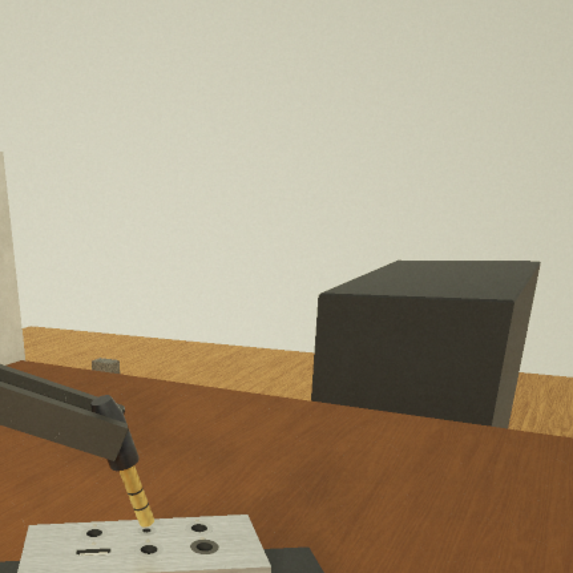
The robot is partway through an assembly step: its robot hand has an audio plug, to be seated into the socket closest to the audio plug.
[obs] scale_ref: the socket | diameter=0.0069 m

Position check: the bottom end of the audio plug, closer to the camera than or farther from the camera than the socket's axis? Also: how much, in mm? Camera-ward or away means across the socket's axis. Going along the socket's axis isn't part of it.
farther, 2 mm
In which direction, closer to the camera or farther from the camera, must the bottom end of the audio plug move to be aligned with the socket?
closer
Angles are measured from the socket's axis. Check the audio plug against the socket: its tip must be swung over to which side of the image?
Left
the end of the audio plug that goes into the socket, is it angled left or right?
right
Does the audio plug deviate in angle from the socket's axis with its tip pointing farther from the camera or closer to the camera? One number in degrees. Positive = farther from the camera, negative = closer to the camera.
7
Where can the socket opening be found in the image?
[148, 549]
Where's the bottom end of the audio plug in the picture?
[147, 523]
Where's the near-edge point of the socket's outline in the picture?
[149, 554]
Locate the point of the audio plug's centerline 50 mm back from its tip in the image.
[107, 416]
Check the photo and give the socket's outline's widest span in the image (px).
17 px
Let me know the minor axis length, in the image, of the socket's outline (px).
9 px
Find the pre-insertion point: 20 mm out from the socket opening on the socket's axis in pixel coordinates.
[147, 505]
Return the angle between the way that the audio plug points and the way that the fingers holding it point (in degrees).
50°
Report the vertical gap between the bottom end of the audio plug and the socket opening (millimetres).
11 mm
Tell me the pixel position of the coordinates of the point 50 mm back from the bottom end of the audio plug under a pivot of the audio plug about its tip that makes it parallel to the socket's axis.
[143, 405]
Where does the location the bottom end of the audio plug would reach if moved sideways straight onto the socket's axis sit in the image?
[148, 526]
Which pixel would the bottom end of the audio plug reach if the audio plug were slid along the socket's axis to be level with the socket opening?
[148, 546]
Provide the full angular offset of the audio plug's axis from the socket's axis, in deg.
17°
